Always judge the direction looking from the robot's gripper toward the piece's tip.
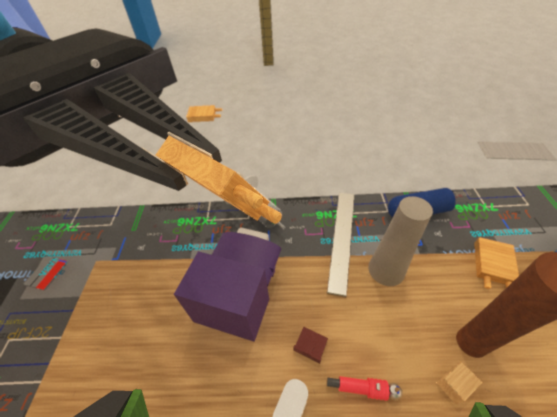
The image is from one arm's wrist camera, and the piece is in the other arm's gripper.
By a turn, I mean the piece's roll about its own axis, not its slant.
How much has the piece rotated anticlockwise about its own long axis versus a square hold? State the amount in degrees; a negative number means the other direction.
-27

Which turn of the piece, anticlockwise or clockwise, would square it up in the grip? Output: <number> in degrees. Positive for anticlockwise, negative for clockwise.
27
